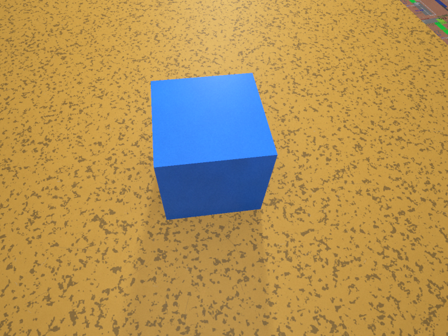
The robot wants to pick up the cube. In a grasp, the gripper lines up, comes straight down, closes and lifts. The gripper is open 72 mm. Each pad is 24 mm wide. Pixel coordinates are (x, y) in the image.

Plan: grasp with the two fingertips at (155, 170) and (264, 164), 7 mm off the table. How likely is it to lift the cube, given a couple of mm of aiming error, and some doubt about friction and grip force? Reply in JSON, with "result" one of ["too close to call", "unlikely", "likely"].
{"result": "likely"}
